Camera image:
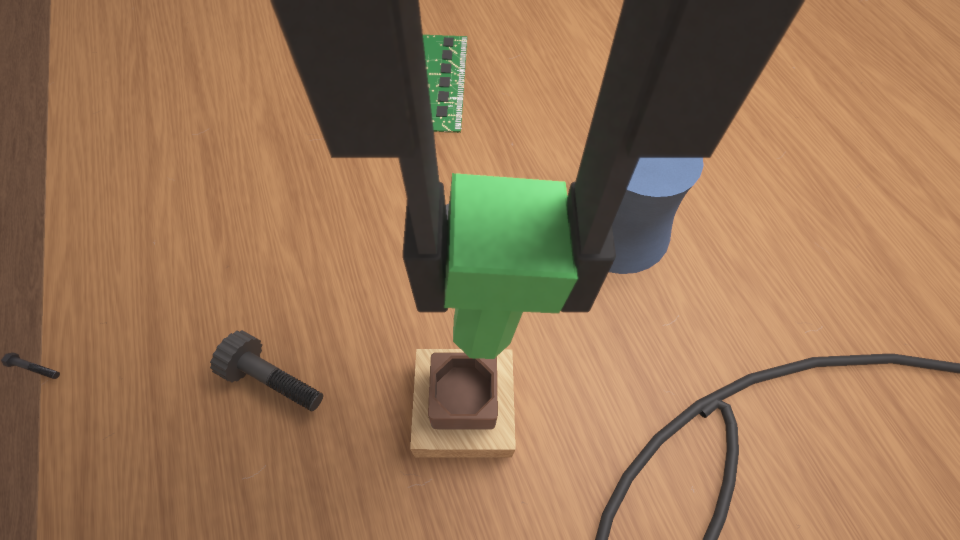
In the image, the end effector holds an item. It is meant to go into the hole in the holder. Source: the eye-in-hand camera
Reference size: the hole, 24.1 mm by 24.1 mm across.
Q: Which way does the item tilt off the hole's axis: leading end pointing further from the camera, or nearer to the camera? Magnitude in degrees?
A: 4.0° nearer
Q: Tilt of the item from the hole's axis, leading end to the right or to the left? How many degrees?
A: 5.5° left
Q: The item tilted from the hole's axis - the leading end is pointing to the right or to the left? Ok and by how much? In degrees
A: 5.5° left
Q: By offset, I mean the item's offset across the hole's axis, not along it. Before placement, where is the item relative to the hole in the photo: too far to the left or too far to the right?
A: It's too far to the right.
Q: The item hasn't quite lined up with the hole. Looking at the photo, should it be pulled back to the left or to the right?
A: It should be pulled back to the left.
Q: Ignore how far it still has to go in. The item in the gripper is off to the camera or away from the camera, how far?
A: Away from the camera, 8.5 mm.
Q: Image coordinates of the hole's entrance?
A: [463, 384]
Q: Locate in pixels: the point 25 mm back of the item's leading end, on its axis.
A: [490, 298]
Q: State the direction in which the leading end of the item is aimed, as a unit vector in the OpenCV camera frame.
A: [-0.12, 0.53, 0.84]
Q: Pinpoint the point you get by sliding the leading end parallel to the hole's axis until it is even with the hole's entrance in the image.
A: [479, 365]
